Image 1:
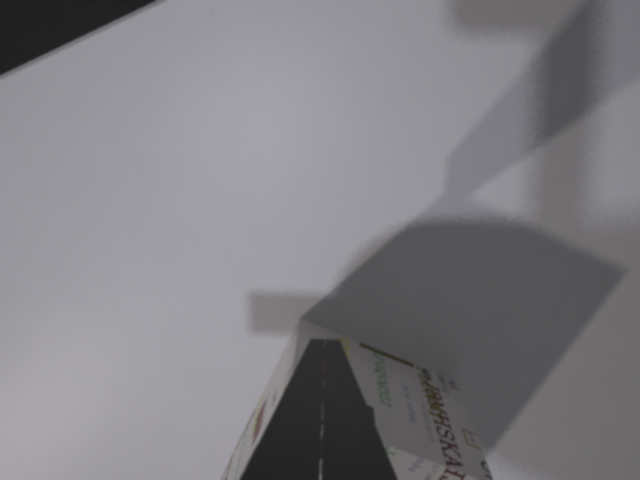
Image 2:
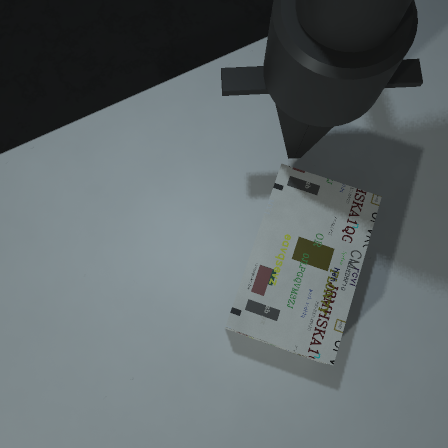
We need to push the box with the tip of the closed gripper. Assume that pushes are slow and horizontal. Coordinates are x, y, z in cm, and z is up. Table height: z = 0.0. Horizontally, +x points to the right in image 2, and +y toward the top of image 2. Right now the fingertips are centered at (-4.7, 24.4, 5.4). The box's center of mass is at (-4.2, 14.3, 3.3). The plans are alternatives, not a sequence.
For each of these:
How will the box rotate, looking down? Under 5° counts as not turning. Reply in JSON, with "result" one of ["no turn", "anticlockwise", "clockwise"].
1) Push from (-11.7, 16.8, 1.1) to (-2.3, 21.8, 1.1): {"result": "clockwise"}
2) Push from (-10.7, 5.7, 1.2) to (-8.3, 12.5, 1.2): {"result": "clockwise"}
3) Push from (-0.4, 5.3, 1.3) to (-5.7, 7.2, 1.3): {"result": "clockwise"}
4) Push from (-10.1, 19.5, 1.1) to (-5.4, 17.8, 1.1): {"result": "clockwise"}
